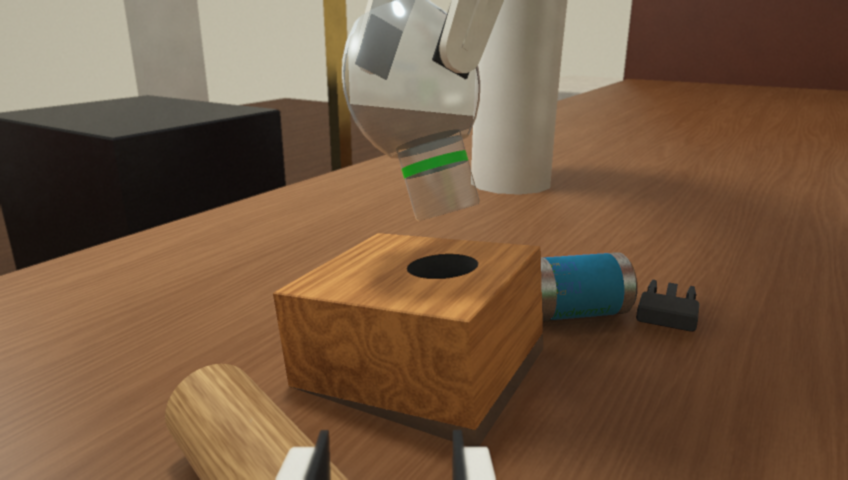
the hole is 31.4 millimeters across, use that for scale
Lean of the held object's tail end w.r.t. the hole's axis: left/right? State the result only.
left
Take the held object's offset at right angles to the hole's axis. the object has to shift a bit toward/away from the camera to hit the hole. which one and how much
away, 4.6 mm
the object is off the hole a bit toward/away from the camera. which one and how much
toward, 4.6 mm
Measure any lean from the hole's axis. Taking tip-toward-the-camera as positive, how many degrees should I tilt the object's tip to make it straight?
-15 degrees
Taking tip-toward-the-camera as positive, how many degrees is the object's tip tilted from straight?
15 degrees
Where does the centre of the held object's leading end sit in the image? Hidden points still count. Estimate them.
[448, 212]
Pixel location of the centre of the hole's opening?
[442, 265]
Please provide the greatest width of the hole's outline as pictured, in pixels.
72
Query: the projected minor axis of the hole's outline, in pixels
25
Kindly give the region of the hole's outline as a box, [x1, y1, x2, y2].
[406, 253, 478, 279]
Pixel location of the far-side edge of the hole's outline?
[441, 253]
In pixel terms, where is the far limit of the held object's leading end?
[449, 212]
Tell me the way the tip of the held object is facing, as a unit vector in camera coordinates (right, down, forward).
[0.27, 0.96, 0.03]
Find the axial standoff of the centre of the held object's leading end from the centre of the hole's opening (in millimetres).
24.9
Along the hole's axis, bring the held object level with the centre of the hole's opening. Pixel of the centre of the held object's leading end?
[452, 268]
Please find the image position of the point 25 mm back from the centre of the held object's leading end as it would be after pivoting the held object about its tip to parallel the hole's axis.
[444, 153]
